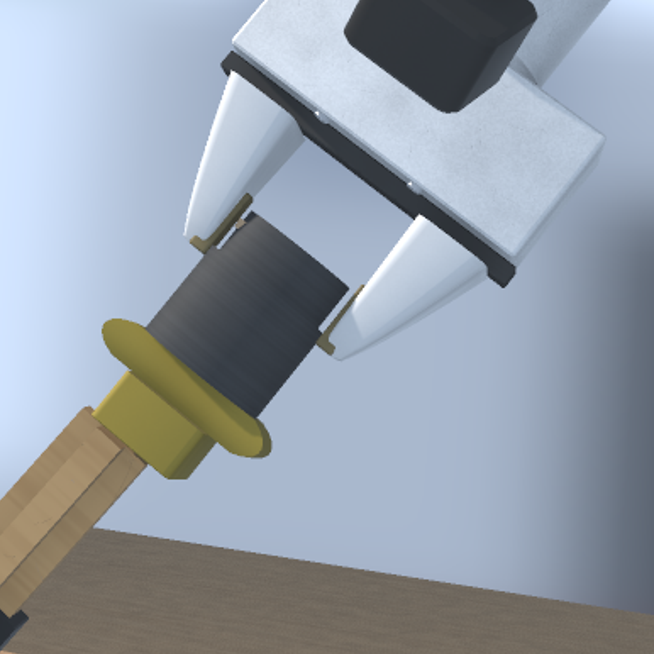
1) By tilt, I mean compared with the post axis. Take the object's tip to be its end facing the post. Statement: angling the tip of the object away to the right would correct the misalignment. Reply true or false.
false
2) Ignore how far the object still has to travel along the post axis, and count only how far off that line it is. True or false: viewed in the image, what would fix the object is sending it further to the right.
False
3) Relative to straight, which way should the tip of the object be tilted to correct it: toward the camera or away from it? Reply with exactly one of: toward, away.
away
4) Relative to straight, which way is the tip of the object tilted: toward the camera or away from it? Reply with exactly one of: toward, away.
toward
